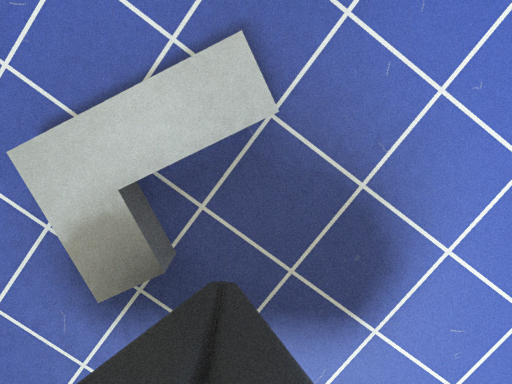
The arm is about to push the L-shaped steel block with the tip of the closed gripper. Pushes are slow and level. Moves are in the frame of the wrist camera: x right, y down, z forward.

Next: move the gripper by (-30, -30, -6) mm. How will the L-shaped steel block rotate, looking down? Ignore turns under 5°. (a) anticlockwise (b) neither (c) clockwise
c

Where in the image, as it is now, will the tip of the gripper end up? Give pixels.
(122, 208)
